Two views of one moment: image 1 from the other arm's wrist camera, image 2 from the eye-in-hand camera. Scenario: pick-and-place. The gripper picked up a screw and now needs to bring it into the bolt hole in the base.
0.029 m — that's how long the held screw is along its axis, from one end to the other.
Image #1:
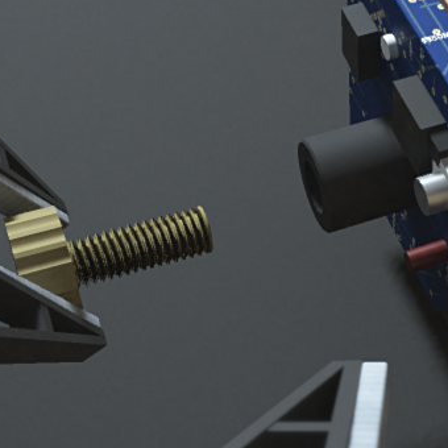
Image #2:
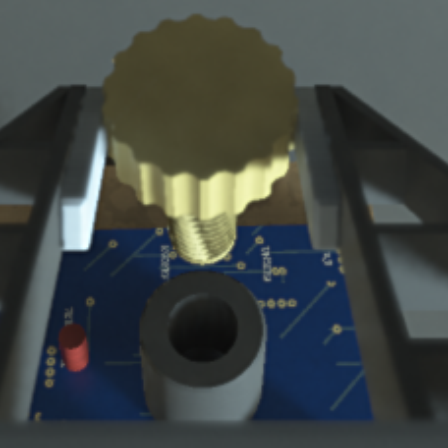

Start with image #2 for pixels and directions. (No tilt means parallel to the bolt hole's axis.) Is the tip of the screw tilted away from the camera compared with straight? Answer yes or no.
yes

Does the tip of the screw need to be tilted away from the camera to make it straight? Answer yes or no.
no

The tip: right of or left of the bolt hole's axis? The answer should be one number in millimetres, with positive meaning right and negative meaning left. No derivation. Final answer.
-0.1

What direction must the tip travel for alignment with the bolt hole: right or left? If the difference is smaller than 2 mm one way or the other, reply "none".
none

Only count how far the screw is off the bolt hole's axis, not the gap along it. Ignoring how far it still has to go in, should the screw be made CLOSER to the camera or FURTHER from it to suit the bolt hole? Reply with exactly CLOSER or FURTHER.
CLOSER
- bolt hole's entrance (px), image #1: (313, 186)
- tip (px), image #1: (206, 229)
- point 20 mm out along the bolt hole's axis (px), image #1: (194, 221)
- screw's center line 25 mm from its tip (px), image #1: (48, 271)
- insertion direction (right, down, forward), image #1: [0.91, -0.27, 0.31]
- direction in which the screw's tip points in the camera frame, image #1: [0.90, -0.24, 0.35]
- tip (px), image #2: (202, 233)
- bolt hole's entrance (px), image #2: (202, 327)
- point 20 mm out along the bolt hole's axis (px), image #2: (202, 246)
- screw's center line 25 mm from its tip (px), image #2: (200, 116)
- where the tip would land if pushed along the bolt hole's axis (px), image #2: (202, 307)
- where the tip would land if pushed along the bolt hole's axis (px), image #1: (313, 197)

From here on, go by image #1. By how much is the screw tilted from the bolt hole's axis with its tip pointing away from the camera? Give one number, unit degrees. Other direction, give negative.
2.9
